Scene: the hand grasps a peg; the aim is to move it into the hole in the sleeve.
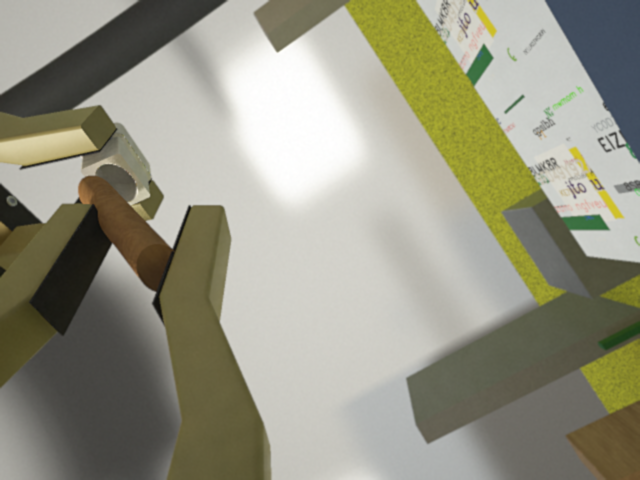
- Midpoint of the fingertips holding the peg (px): [149, 223]

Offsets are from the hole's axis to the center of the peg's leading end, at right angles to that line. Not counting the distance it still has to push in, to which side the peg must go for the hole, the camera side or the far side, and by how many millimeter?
To the camera side, 2.9 mm.

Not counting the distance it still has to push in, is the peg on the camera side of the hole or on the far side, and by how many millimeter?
On the far side, 2.9 mm.
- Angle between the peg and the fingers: 44 degrees
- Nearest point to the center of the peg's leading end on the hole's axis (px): [117, 189]
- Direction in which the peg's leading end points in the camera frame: [-0.66, -0.42, 0.62]
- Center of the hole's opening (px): [117, 183]

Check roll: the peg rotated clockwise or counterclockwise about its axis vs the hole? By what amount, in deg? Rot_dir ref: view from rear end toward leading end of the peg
Clockwise, 6 degrees

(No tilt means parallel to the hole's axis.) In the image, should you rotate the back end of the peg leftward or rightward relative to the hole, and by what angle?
Leftward, 16°

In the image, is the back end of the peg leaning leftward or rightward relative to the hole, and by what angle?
Rightward, 16°
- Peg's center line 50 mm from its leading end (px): [158, 266]
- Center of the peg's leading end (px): [98, 196]
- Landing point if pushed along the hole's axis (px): [98, 190]

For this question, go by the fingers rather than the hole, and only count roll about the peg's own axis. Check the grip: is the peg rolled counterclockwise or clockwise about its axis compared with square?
Counterclockwise

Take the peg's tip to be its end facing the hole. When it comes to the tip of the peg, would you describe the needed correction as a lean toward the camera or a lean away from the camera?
Toward

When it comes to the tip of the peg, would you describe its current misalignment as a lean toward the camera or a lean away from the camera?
Away
